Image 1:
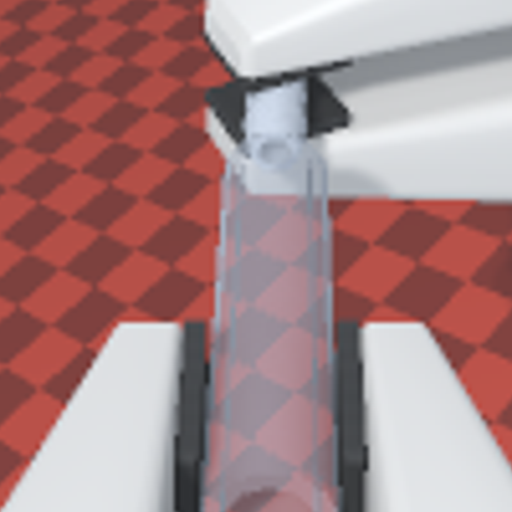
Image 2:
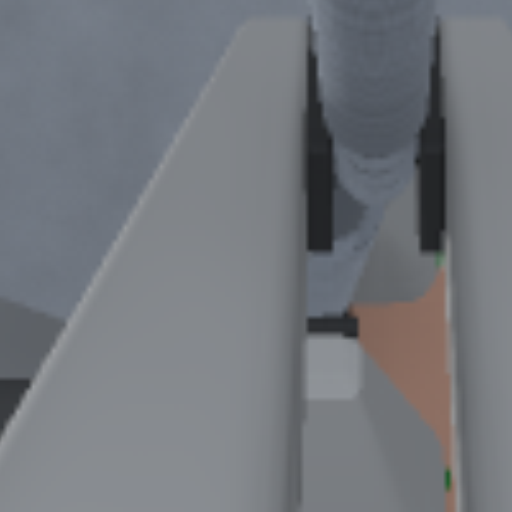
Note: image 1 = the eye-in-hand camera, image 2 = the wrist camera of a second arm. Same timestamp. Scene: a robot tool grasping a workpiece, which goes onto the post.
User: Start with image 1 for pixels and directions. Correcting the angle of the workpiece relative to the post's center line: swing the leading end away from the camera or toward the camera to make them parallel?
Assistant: toward

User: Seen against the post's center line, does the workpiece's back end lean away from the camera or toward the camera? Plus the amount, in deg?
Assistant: toward, 5°

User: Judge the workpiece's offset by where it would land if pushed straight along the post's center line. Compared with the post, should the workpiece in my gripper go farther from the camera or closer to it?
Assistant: It should go farther from the camera.

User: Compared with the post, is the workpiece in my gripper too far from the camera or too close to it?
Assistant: It's too close to the camera.

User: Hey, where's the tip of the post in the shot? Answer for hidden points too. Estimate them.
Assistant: (275, 152)

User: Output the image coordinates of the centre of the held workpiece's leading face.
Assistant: (275, 174)

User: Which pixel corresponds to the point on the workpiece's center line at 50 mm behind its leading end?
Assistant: (270, 502)

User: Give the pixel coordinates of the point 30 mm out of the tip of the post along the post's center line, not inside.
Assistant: (273, 328)

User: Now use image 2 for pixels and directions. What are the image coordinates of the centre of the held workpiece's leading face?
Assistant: (329, 197)

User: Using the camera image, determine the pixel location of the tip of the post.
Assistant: (375, 172)

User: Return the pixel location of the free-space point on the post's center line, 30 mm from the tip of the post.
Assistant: (375, 236)

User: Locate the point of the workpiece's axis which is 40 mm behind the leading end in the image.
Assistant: (309, 270)

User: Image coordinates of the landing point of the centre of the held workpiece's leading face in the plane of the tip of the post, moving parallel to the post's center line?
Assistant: (326, 173)

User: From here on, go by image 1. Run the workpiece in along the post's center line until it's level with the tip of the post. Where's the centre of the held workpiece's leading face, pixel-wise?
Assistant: (276, 120)
